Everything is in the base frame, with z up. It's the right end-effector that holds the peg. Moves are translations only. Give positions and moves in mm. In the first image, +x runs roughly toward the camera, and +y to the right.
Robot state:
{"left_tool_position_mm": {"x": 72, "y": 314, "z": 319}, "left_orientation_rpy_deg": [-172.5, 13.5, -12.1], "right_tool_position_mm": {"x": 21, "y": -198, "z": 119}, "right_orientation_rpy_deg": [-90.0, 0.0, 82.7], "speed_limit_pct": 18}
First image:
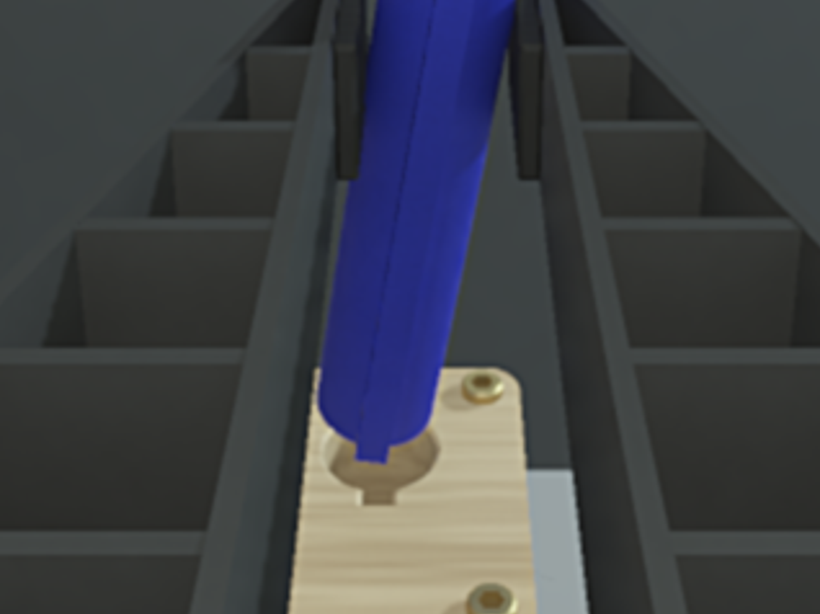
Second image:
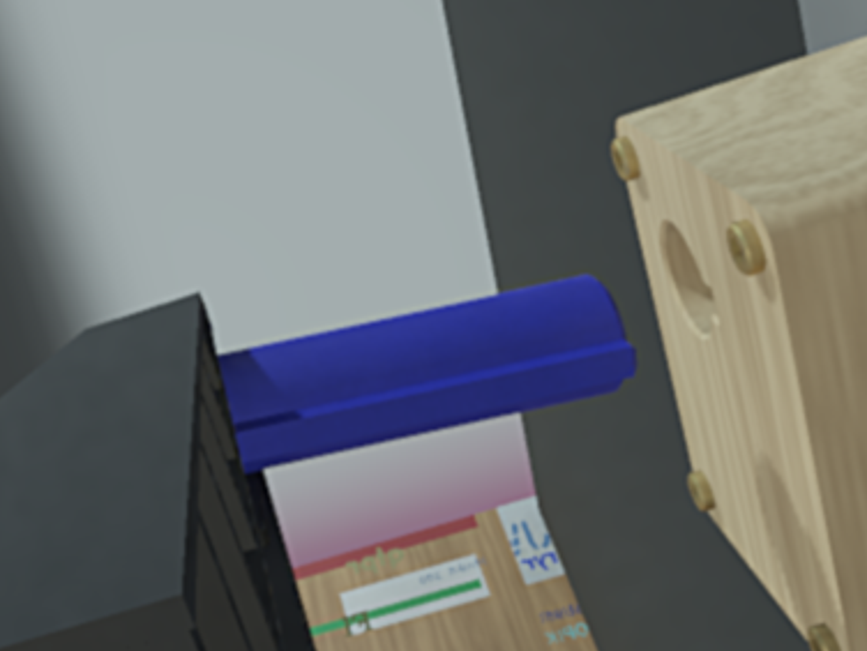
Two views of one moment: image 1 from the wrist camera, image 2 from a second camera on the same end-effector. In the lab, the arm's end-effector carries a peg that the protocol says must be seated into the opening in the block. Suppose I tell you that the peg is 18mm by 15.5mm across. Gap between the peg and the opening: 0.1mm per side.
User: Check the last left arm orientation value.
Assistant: [-172.5, 13.5, -12.1]

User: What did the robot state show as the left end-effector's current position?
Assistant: {"x": 72, "y": 314, "z": 319}
